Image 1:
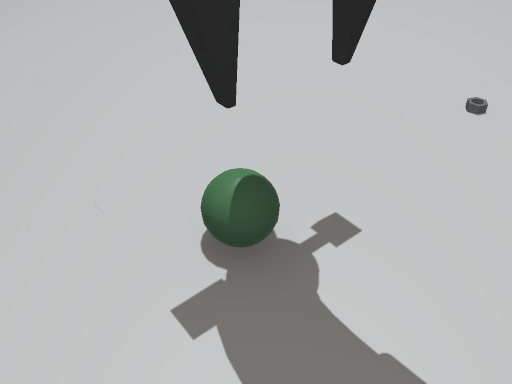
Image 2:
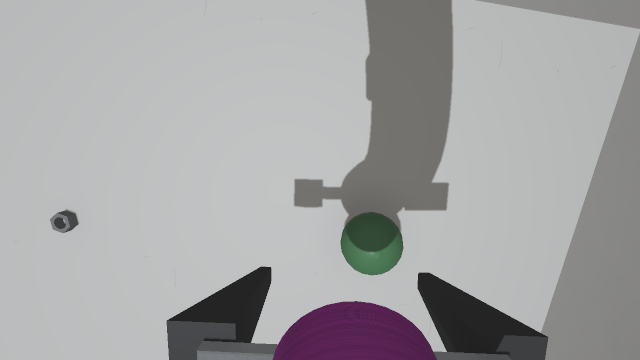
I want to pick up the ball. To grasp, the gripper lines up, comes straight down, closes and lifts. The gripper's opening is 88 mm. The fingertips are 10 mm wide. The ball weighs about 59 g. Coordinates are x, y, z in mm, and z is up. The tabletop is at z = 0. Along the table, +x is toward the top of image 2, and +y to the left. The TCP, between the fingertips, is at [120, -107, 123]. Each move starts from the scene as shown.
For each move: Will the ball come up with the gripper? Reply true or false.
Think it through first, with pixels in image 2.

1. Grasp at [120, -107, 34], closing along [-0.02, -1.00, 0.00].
Open fingertips: [291, 228] and [387, 231]
Their height above the table: 34 mm
Way in: a finger hits the ball at [392, 243].
Answer: false

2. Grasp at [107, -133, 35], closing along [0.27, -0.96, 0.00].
Open fingertips: [320, 256] and [414, 232]
Their height above the table: 35 mm
Way in: clear.
The fingers overlap it by 22 mm from their tips.
Width at the pads: 56 mm
Once gripped, the pads press on it about 10° from head-on.
Weight: about 59 g
Center of mass: [371, 243], 2 mm horizontally from the middle of where it's gripped
The pads can hold that.
Answer: true

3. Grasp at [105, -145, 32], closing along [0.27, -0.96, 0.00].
Open fingertips: [334, 257] and [427, 234]
Their height above the table: 32 mm
Way in: clear.
The fingers overlap it by 25 mm from their tips.
Width at the pads: 56 mm
Once gripped, the pads press on it about 10° from head-on.
Weight: about 59 g
Center of mass: [371, 243], 3 mm horizontally from the middle of where it's gripped
The pads can hold that.
Answer: true
